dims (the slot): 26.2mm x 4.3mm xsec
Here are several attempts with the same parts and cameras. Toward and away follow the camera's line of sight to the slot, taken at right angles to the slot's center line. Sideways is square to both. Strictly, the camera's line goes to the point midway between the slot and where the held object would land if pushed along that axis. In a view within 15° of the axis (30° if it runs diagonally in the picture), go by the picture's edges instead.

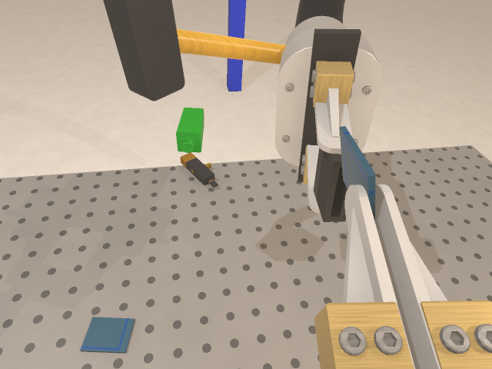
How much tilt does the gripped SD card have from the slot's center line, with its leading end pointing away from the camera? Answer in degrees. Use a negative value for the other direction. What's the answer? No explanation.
0.0

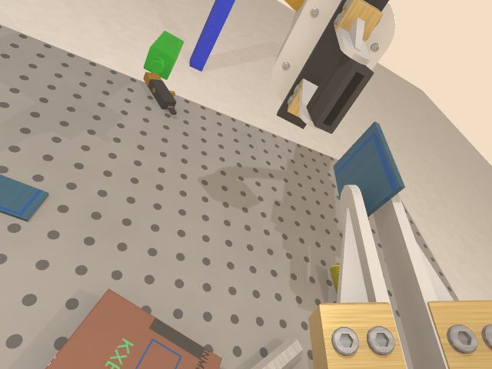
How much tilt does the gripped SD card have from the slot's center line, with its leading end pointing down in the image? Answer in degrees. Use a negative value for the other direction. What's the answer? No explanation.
-9.5

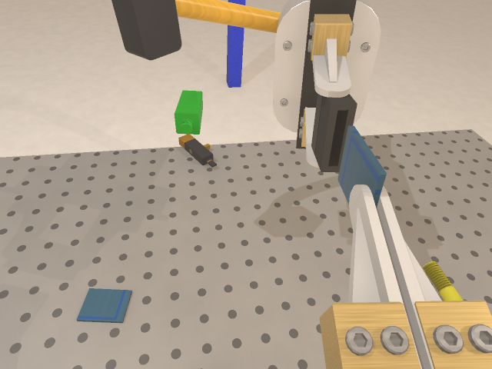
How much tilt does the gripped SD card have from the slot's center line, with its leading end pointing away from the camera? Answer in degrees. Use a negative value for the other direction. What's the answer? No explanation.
0.0

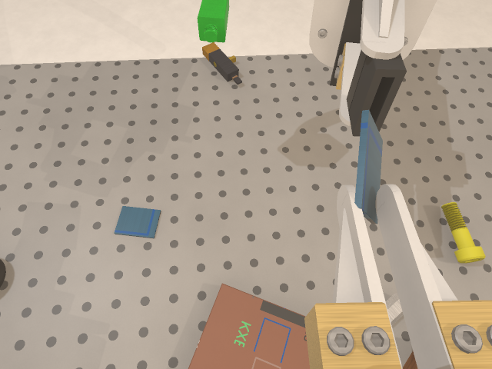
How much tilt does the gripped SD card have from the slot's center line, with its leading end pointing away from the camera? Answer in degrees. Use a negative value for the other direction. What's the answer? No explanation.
-16.5

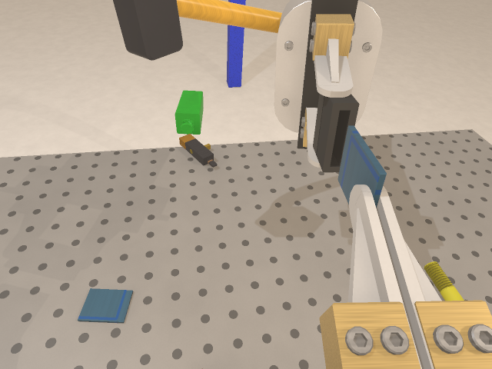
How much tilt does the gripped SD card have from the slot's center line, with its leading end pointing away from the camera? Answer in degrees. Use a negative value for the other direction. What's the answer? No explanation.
0.0

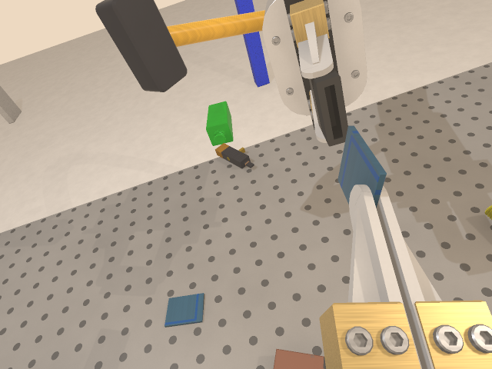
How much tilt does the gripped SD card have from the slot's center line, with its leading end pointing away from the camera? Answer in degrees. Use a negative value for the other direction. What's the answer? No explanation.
0.0

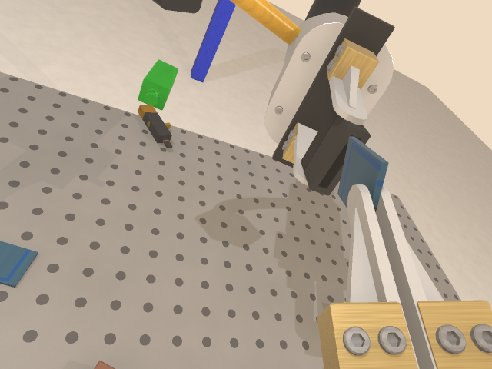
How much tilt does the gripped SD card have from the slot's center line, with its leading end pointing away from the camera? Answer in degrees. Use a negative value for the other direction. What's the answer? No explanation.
11.7

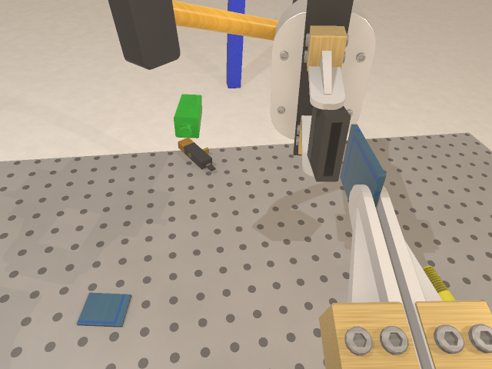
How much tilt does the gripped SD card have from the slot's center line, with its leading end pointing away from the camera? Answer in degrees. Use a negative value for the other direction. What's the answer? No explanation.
-0.9
